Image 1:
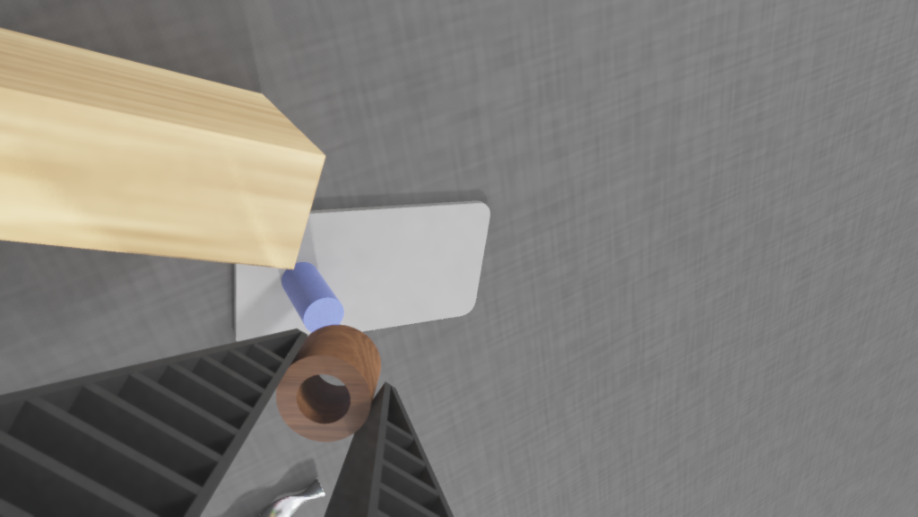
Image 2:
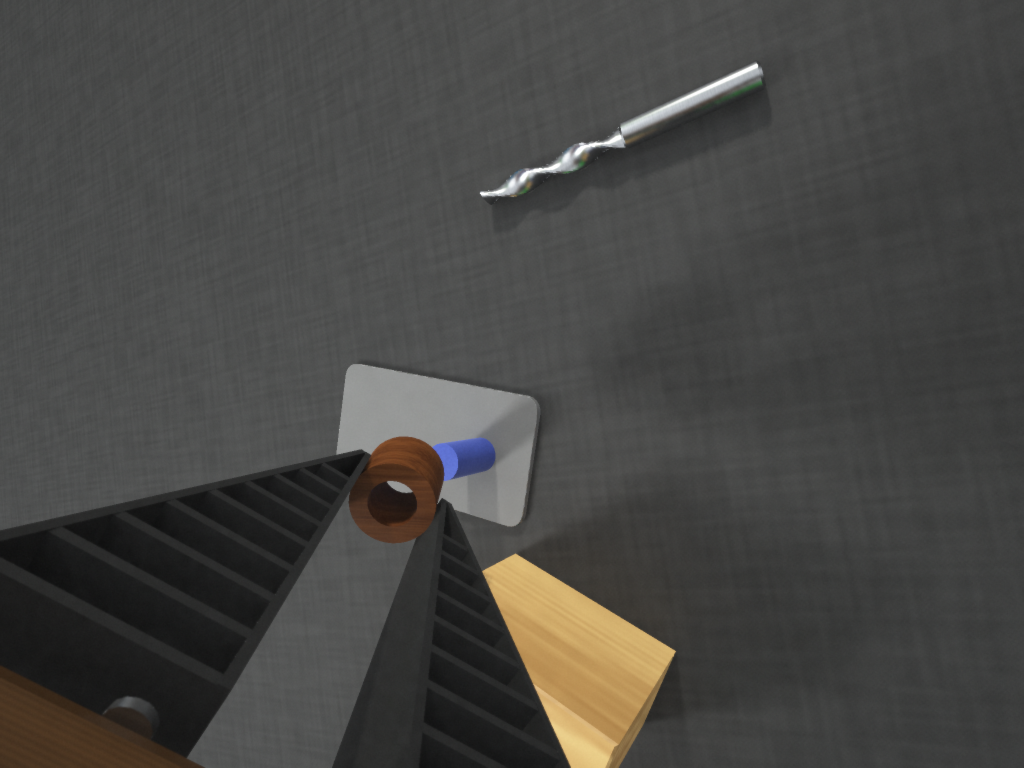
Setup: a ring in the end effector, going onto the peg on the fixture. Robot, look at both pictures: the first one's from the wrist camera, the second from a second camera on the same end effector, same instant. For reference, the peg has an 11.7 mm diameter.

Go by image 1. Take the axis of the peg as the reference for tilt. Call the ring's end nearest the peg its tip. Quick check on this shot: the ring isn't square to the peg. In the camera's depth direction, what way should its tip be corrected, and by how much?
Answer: Toward the camera, 24.9°
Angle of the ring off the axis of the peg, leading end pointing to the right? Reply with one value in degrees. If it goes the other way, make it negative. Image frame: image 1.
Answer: 20.5
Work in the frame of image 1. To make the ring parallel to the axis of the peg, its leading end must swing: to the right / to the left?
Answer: Left
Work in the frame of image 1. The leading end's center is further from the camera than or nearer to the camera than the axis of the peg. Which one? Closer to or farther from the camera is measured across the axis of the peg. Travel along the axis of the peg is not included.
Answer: Nearer
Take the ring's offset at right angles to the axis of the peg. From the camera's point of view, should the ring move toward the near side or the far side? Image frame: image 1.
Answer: Toward the far side.
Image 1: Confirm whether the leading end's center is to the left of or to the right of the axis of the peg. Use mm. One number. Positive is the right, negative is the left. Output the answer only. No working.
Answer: -3.2
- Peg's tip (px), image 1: (324, 316)
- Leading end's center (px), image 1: (339, 363)
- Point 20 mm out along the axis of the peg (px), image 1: (349, 355)
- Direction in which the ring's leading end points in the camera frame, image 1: [0.00, -0.25, 0.97]
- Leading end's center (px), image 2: (405, 472)
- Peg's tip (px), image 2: (442, 462)
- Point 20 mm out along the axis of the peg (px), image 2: (401, 470)
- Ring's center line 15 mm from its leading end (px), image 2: (395, 496)
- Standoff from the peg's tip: 22.2 mm
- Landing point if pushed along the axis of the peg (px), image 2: (451, 463)
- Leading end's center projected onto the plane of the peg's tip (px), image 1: (312, 319)
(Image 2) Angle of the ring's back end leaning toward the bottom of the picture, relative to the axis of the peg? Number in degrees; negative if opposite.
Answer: 20.4
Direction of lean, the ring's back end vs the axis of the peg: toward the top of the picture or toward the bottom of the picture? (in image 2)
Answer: Down
